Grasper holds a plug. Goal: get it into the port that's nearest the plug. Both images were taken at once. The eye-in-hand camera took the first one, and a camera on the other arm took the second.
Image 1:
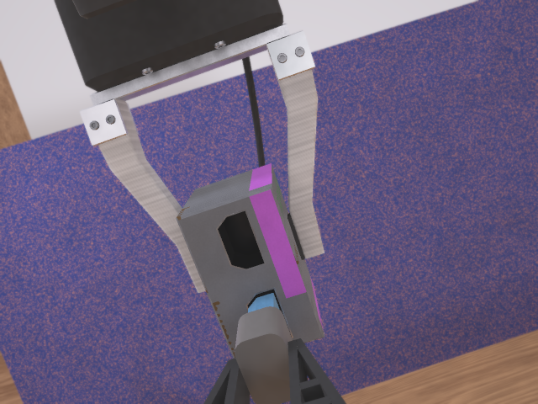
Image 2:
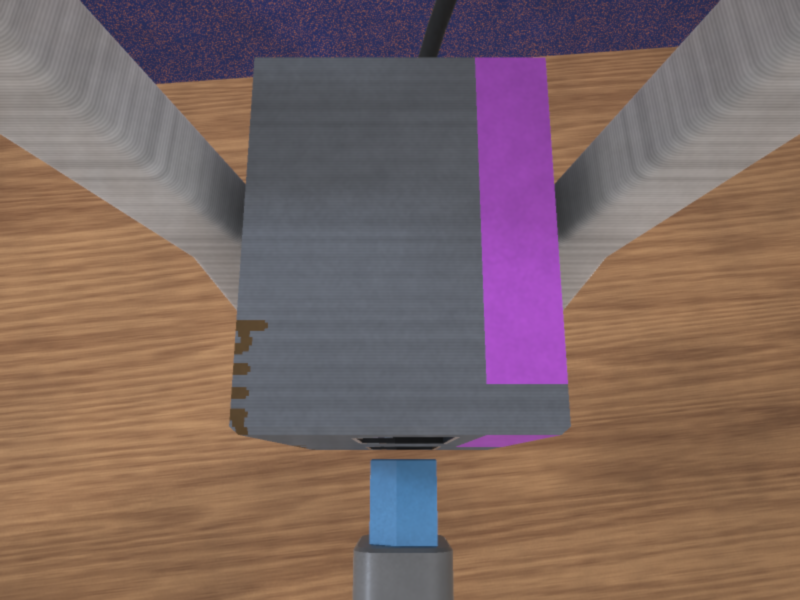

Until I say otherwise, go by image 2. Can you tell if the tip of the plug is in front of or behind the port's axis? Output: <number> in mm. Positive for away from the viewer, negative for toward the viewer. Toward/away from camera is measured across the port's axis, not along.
0
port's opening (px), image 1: (268, 317)
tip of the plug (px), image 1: (268, 320)
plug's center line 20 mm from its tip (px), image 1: (268, 346)
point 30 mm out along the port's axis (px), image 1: (268, 358)
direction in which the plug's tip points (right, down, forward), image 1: [0.00, -0.26, 0.97]
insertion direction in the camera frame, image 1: [0.00, -0.26, 0.97]
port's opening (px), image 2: (402, 448)
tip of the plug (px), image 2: (402, 459)
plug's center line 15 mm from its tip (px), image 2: (402, 539)
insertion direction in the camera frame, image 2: [0.00, -0.97, 0.26]
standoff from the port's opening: 2 mm
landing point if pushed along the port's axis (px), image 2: (402, 448)
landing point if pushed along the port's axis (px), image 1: (268, 317)
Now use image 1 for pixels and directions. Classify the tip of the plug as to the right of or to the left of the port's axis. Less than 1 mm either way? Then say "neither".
neither
